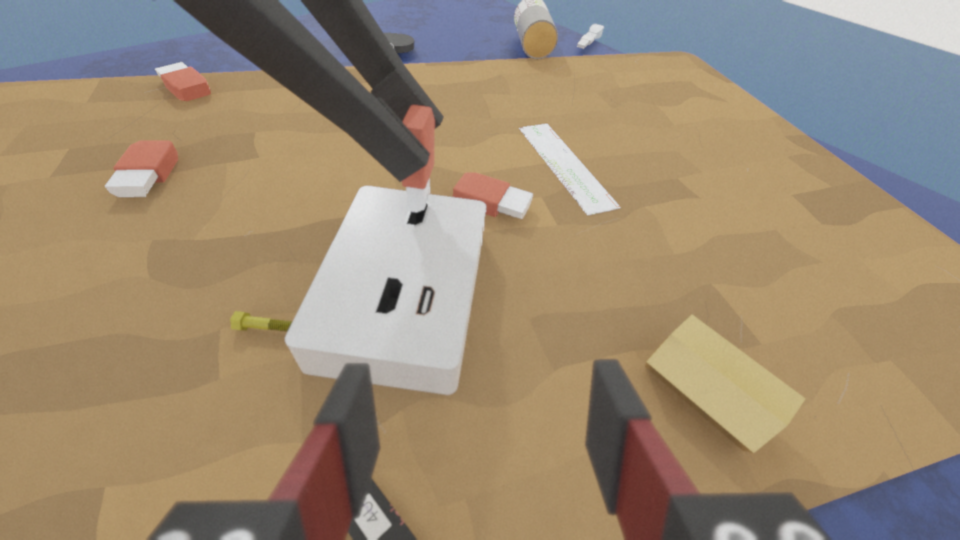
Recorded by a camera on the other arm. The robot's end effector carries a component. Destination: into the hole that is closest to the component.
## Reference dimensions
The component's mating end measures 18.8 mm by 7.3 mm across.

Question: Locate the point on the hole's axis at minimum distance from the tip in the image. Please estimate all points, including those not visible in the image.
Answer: (417,204)
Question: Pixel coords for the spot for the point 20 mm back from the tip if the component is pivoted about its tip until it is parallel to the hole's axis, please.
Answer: (417,165)
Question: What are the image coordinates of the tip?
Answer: (419,199)
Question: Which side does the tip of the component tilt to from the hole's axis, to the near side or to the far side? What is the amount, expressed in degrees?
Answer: 1° to the near side
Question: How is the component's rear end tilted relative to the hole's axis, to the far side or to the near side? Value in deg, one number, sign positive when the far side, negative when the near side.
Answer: +1
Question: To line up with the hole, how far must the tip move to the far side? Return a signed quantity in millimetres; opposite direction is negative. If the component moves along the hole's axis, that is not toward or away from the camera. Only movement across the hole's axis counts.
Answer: -3.2
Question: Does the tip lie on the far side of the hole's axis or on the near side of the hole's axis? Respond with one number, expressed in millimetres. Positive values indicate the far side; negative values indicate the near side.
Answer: +3.2
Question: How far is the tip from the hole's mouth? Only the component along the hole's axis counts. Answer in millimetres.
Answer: 5.2 mm
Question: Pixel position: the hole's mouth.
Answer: (418,212)
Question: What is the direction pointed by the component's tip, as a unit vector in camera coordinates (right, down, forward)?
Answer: [-0.08, 0.65, 0.76]
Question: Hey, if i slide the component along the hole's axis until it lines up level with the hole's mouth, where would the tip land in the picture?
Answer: (420,208)
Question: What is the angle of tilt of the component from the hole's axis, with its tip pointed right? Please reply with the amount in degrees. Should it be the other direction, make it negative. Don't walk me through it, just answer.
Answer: -1
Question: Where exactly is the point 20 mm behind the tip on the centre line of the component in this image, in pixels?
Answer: (418,164)
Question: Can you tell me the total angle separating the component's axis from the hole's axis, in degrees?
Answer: 1
